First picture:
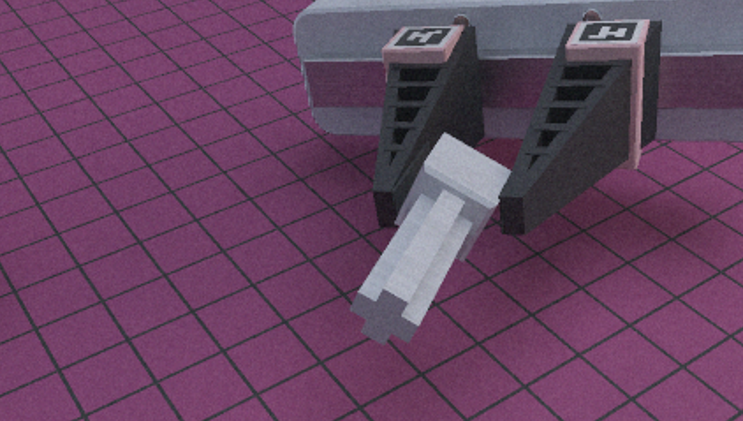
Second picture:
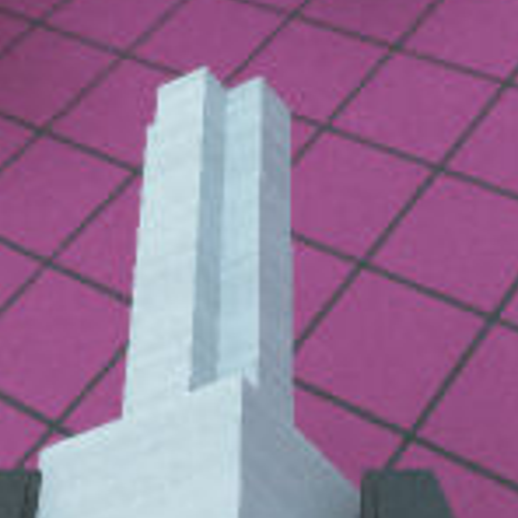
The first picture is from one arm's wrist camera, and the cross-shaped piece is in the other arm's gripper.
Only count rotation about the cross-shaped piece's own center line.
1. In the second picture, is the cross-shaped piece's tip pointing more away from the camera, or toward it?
away
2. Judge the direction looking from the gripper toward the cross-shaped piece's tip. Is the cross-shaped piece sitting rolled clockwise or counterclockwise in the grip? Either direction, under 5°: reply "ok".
counterclockwise
